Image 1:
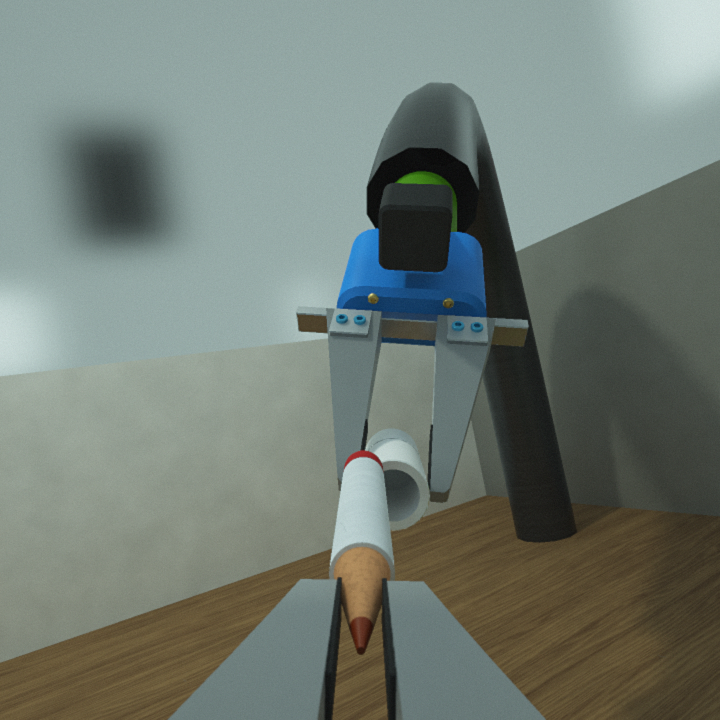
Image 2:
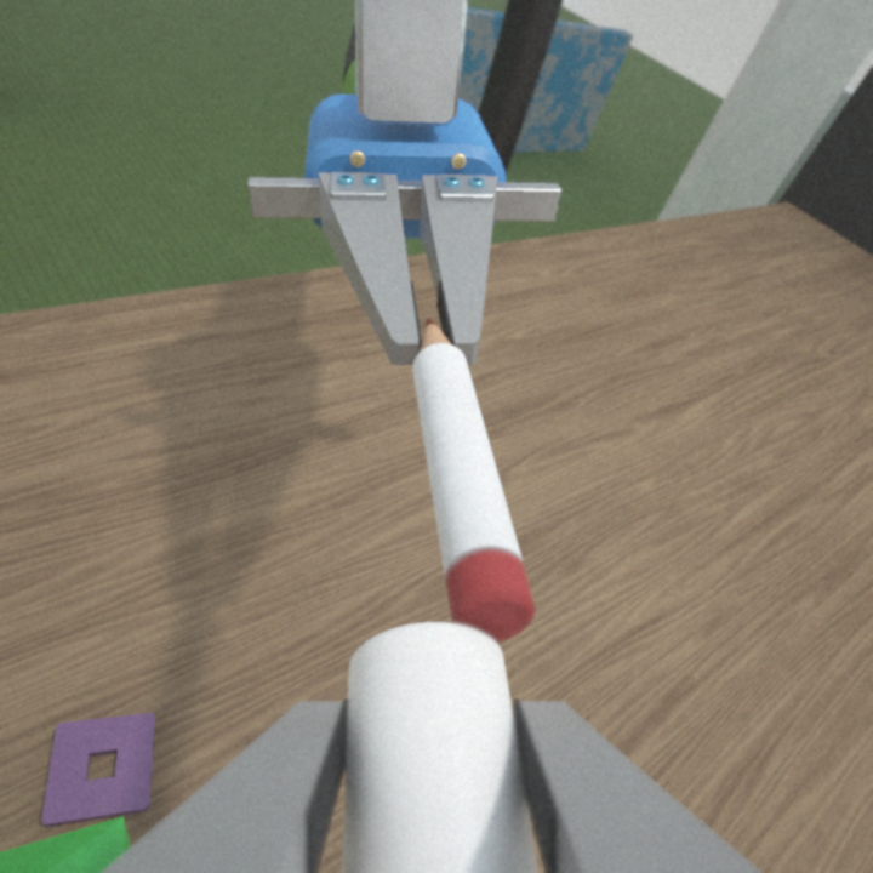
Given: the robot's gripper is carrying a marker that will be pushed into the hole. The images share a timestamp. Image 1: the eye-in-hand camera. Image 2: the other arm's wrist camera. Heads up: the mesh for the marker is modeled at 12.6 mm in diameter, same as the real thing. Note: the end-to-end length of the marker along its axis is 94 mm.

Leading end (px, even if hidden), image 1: (363, 468)
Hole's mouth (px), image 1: (393, 495)
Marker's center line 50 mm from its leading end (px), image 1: (362, 530)
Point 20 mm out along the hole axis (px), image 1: (394, 515)
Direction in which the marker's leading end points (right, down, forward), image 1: [0.02, -0.08, 1.00]
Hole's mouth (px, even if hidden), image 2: (426, 664)
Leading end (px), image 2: (495, 622)
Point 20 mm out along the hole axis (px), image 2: (419, 560)
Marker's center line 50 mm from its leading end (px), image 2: (451, 420)
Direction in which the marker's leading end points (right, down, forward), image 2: [0.11, 0.62, -0.78]
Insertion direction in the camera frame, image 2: [0.06, 0.66, -0.75]
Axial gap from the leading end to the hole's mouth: 1 mm
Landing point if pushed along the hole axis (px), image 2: (496, 630)
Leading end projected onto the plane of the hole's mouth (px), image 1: (363, 467)

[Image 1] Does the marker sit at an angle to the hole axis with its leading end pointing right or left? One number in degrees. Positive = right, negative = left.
-2

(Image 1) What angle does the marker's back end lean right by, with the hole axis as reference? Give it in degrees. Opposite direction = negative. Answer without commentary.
+2

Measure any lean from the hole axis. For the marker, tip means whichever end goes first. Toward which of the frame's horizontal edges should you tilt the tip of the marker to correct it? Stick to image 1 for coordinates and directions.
Toward the bottom edge

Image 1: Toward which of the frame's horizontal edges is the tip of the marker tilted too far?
Toward the top edge

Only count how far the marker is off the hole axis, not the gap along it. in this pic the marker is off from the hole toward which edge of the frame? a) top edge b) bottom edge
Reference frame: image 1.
a

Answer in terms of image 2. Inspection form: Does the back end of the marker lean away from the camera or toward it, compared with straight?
The back end leans 2° away from the camera.

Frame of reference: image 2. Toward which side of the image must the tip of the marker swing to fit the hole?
Left

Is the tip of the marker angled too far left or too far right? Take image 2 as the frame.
Too far right
